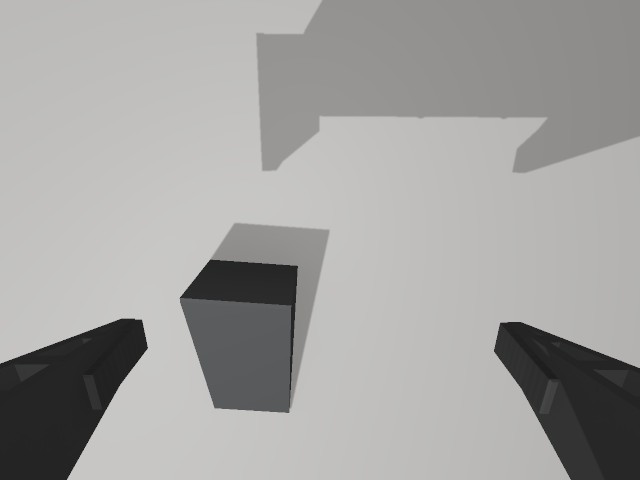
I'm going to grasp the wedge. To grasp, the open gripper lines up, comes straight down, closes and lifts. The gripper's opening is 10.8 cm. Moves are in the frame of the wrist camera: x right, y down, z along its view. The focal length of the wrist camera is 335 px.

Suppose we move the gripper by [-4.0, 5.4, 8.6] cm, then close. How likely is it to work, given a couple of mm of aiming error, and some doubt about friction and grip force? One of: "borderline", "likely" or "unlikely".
borderline
